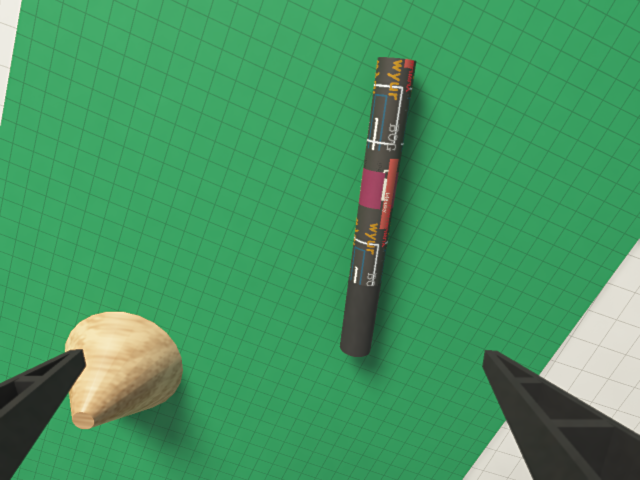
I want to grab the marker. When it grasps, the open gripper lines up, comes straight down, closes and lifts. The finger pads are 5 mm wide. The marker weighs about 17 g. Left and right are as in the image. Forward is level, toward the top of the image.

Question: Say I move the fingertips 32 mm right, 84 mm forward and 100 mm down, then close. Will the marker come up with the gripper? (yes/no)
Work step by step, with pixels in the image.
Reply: Open fingertips: (251, 37) and (502, 36)
Their height above the table: 7 mm
Way in: clear.
Between the pads: nothing. They close 5 mm to the side of it.
Answer: no

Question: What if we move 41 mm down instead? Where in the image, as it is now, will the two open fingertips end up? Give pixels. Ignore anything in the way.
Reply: (146, 286) and (441, 287)

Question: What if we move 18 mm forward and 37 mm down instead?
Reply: (134, 241) and (449, 242)
